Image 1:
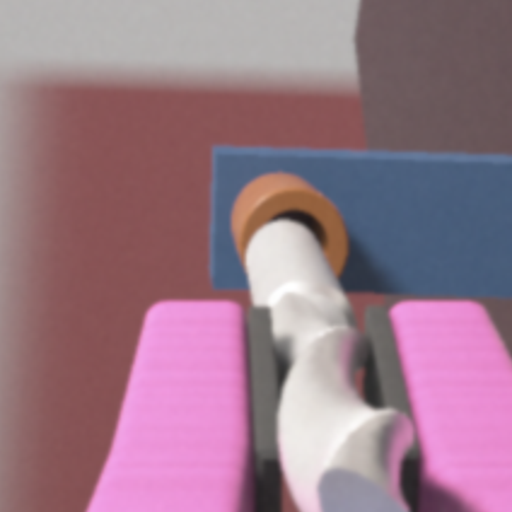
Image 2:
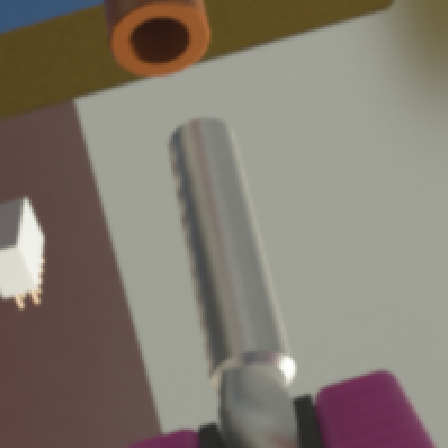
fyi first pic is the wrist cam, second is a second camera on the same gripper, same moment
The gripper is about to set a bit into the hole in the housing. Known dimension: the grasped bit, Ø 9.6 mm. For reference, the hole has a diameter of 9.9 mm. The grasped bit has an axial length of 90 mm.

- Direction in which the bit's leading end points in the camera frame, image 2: [-0.13, -0.59, 0.79]
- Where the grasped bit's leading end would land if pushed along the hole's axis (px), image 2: (181, 39)
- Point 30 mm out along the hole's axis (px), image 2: (184, 182)
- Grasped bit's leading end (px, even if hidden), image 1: (283, 258)
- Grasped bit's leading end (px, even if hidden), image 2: (200, 138)
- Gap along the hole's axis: 22 mm
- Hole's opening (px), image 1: (294, 244)

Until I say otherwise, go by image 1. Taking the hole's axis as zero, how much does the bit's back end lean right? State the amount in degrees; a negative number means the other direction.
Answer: -1
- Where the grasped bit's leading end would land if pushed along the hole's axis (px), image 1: (271, 237)

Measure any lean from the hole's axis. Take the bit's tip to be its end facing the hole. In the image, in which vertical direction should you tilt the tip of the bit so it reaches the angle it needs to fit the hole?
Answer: Down

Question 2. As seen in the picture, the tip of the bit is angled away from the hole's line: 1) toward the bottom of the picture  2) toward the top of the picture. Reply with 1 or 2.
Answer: 2
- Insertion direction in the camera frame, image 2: [-0.12, -0.63, 0.77]
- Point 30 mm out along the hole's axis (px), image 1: (316, 276)

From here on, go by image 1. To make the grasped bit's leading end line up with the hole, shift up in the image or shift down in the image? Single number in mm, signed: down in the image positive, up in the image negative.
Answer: +1
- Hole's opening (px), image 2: (159, 40)
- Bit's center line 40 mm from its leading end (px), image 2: (253, 380)
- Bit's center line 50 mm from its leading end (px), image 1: (318, 359)
